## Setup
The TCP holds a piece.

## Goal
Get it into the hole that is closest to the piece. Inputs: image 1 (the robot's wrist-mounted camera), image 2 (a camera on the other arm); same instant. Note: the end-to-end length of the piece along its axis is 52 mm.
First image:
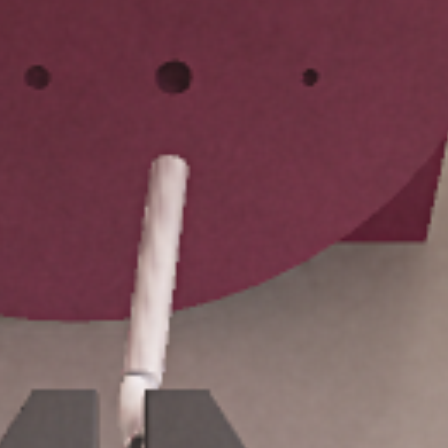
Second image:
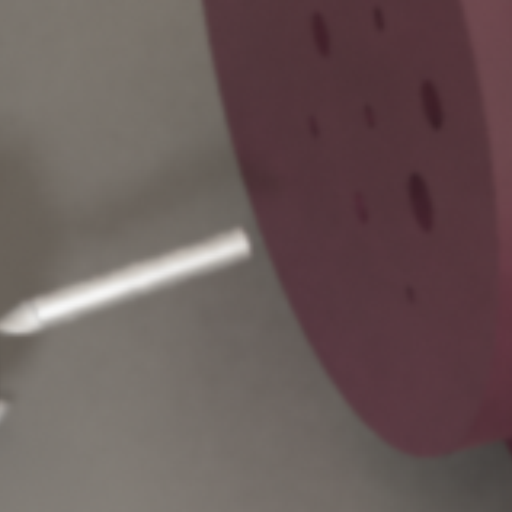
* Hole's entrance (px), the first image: (173, 77)
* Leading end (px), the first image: (169, 165)
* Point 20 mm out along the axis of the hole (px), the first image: (179, 203)
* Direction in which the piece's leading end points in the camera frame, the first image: [0.12, -0.90, 0.41]
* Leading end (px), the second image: (249, 241)
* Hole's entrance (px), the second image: (360, 208)
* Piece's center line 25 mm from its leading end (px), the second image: (21, 319)
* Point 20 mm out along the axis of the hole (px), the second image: (180, 252)
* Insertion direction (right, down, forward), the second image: [0.94, -0.21, 0.28]
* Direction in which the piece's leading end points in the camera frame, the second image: [0.95, -0.32, 0.01]
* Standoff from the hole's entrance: 12.1 mm
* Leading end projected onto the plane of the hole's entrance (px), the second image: (357, 214)
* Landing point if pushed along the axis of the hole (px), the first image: (167, 91)
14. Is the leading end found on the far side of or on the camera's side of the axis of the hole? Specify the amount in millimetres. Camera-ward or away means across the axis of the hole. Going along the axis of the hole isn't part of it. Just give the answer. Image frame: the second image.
Far side, 1.5 mm
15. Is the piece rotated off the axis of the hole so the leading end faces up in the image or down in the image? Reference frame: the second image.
Up
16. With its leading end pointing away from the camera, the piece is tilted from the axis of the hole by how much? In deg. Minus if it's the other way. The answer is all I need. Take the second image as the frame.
-16
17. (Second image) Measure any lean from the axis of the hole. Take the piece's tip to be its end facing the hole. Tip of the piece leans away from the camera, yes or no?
No
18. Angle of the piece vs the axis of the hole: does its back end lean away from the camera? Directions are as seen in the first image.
Yes
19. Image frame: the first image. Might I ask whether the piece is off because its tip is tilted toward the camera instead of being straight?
Yes
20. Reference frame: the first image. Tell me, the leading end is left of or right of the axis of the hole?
Left
